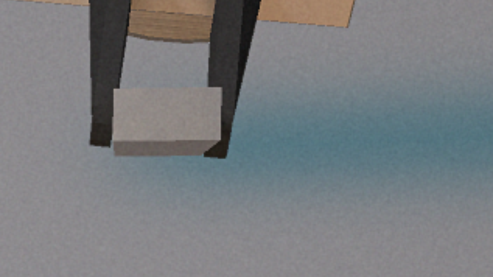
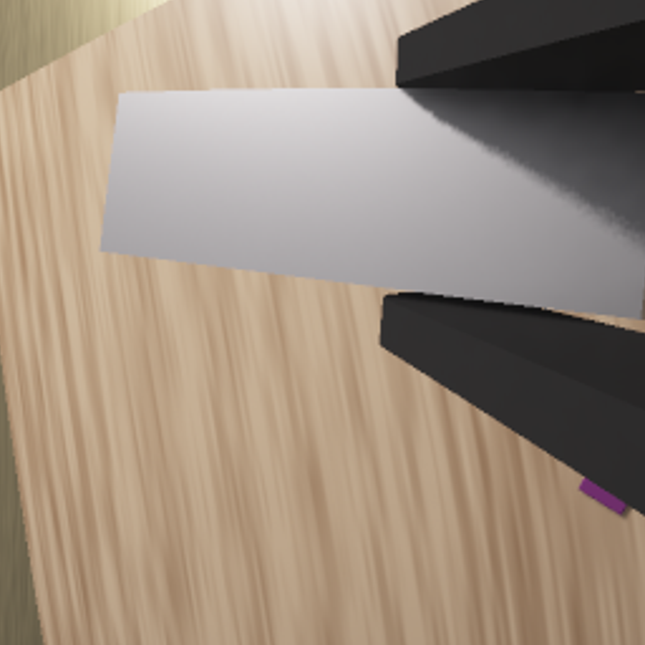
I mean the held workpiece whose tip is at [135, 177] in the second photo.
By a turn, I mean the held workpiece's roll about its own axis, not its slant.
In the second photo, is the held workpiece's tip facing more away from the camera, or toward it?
away
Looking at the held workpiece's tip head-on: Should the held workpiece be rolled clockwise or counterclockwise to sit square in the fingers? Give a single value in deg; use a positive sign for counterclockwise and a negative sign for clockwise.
-6
